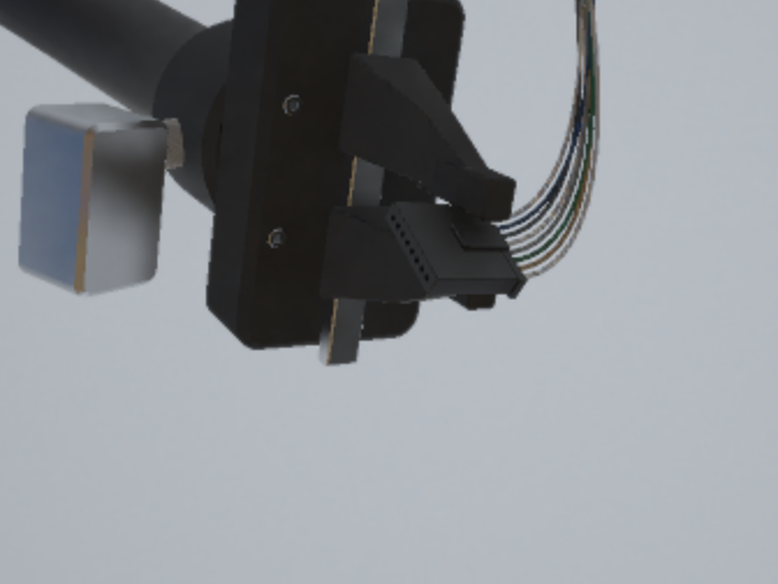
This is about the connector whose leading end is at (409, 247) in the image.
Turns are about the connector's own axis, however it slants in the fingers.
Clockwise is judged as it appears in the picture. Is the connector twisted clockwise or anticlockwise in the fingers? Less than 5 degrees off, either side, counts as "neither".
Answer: Clockwise

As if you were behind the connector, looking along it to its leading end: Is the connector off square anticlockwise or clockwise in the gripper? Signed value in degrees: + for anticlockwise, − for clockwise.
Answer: +27

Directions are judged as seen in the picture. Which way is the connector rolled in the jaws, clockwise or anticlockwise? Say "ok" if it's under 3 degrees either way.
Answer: Clockwise
